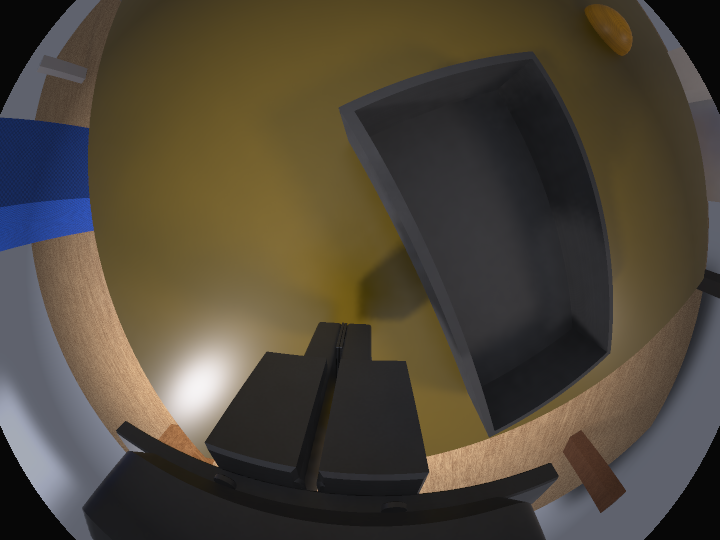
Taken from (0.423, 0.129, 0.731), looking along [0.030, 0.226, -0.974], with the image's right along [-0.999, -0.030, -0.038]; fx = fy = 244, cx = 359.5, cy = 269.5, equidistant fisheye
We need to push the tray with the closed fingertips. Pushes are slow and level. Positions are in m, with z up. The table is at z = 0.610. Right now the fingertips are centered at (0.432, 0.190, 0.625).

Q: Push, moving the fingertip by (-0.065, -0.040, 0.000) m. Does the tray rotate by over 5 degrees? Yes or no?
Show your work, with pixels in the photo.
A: The push goes from (344, 342) to (483, 269).
In the photo, it goes mostly right.
The center of mass is at (512, 254).
The push's line passes through the center of mass.
Pushing right, through the center of mass, slides it with almost no turn.
Answer: No

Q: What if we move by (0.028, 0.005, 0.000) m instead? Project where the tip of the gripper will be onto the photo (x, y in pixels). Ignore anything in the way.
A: (291, 345)

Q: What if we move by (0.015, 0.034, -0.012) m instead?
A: (321, 377)

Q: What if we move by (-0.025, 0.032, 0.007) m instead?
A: (390, 401)

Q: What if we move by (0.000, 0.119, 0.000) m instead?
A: (345, 467)
